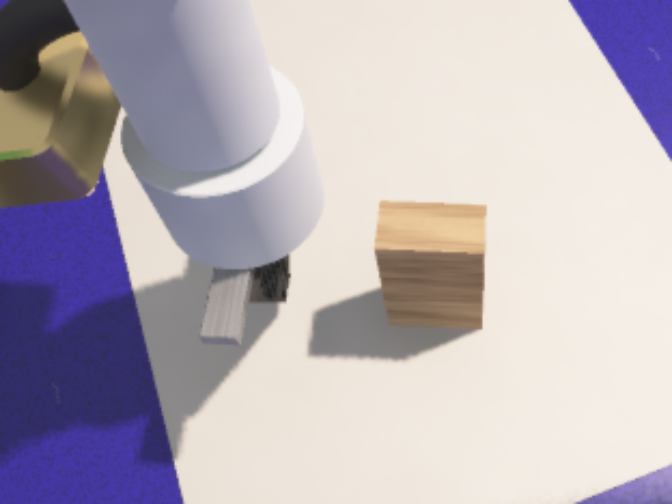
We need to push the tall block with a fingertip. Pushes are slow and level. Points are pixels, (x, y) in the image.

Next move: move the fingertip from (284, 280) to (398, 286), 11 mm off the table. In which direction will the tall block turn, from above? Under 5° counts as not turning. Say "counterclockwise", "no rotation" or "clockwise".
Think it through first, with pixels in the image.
In the image, it goes mostly right.
The center of mass is at (434, 269). Projected to the push's height, it's at (436, 292).
The push's line passes through the center of mass.
Pushing right, through the center of mass, slides it with almost no turn.
Answer: no rotation
